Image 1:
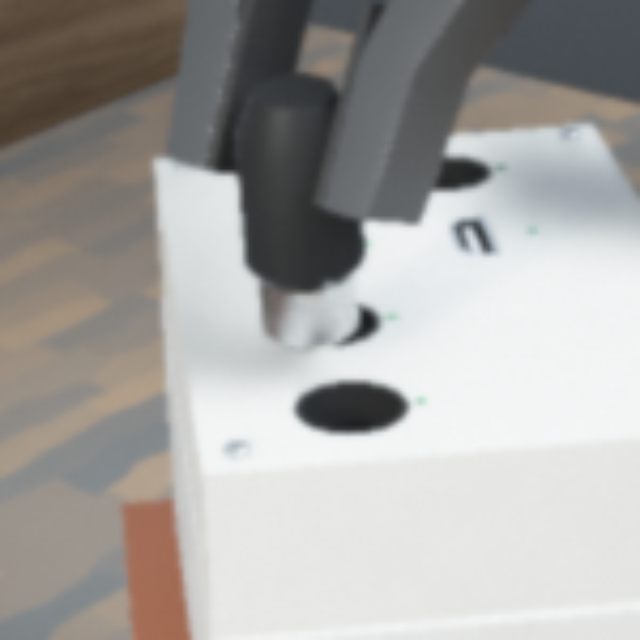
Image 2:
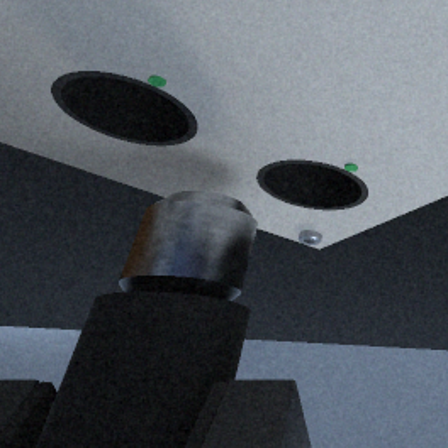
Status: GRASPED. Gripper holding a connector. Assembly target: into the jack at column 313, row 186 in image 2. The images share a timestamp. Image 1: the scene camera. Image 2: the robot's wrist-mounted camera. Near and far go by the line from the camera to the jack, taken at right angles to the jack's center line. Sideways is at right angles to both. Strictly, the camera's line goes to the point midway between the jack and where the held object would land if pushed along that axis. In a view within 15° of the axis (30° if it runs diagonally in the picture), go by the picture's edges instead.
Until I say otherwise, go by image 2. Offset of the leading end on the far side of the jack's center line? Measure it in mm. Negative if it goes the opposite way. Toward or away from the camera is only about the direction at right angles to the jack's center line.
-1
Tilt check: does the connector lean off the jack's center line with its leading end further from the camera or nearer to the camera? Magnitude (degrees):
nearer, 4°
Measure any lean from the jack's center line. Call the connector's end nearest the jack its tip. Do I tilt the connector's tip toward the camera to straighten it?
No.
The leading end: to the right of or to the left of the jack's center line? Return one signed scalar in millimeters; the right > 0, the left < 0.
-14
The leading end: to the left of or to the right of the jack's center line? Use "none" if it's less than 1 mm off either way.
left
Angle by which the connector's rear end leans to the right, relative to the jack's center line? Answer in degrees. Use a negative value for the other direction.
4
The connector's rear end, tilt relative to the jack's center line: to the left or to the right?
right
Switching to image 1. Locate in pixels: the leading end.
x=310, y=333
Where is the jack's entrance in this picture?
x=351, y=407
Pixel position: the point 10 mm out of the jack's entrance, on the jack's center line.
x=350, y=349
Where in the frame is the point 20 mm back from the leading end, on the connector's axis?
x=302, y=221
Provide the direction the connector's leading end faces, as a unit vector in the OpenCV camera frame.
[0.08, 0.84, 0.54]
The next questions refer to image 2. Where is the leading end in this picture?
x=208, y=203
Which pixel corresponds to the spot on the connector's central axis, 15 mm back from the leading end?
x=173, y=315
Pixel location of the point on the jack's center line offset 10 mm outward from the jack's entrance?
x=297, y=247
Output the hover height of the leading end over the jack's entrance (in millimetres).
6 mm
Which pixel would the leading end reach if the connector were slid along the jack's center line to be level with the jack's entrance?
x=223, y=165
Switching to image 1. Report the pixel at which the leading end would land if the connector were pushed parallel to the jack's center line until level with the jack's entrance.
x=311, y=369
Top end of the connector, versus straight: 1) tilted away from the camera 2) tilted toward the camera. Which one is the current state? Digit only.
2
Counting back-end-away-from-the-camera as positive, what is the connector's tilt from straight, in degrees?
-5 degrees
